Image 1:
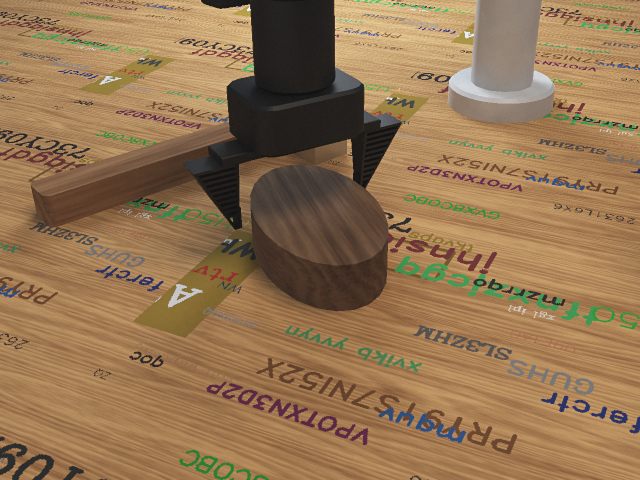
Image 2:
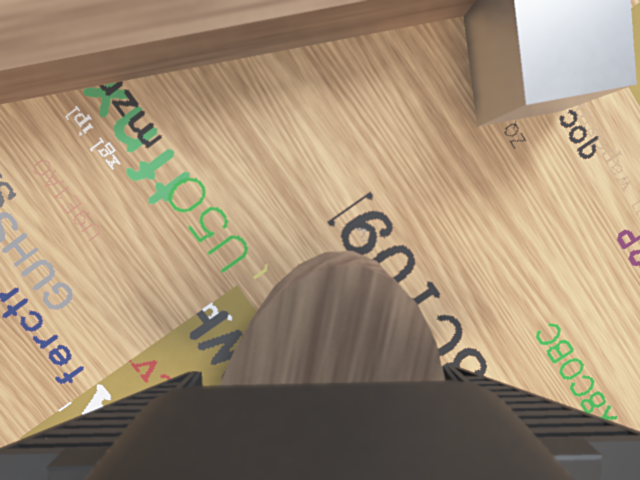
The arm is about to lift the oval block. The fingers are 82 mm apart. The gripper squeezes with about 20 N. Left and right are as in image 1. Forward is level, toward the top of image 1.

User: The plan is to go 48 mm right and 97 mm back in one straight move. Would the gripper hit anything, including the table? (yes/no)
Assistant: no
